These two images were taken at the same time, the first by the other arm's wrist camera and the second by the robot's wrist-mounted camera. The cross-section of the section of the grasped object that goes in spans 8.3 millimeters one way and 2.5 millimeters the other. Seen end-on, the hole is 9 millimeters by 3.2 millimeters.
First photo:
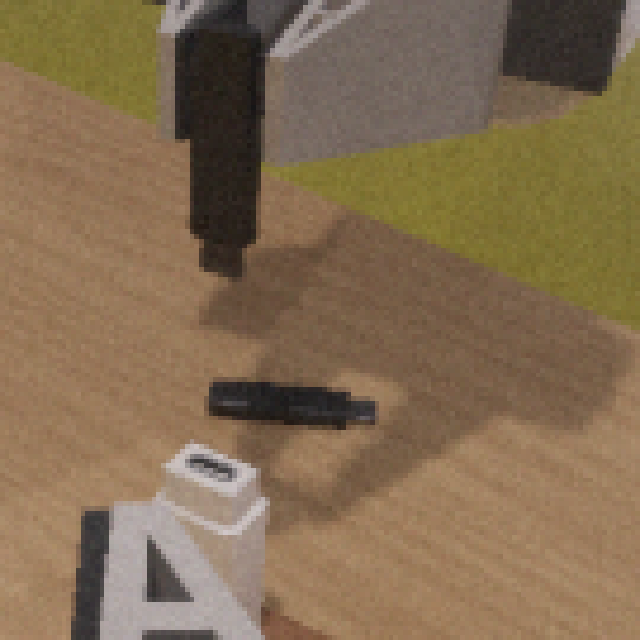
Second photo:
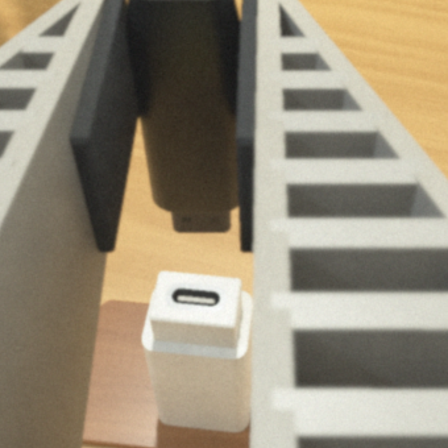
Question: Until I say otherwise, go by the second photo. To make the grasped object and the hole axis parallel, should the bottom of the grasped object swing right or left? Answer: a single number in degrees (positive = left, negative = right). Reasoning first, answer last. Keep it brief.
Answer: Bottom at (202, 226)
30 mm back along its center line: (188, 70)
If it were straight, that would be at (188, 70)
The difference has a component of 0.0 px right
At about 8.86 px/mm, that's 0.0 / 8.86 = 0.0 mm
Its rear end leans asin(0.0 / 30) = 0° that way
So: 0
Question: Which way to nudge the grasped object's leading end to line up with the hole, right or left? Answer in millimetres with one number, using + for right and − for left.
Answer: -2.1
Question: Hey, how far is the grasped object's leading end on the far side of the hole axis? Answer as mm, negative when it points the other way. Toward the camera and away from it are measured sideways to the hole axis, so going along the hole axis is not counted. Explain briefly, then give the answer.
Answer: The second photo: bottom at (202, 226), hole at (195, 297)
The first photo: bottom at (221, 272), hole at (211, 467)
Let g be the gap along the axis, d the offset away from the second photo's camera, and s the offset to the right in the second photo
s ≈ 2.1 mm
In the second photo it looks 9.2 mm out along the axis: 0.51 g + 0.86 d - 0.01 s = 9.2
In the first photo it looks 33.8 mm out along the axis: 0.8 g - 0.58 d + 0.18 s = 33.8
Solving: g = 34.7 mm, d = -9.8 mm
So: -9.8
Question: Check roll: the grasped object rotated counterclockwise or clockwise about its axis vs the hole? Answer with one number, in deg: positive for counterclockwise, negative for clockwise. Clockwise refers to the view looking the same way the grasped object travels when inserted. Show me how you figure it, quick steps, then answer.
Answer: Across its bottom, its midline runs from (173, 226) to (231, 226)
Matched to the hole, that would run from (173, 224) to (231, 229)
So it's rolled about 6° counterclockwise
So: 6
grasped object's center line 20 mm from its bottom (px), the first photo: (224, 163)
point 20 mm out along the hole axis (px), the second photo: (188, 232)
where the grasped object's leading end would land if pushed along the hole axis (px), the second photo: (212, 346)
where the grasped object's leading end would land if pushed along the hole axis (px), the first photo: (217, 436)
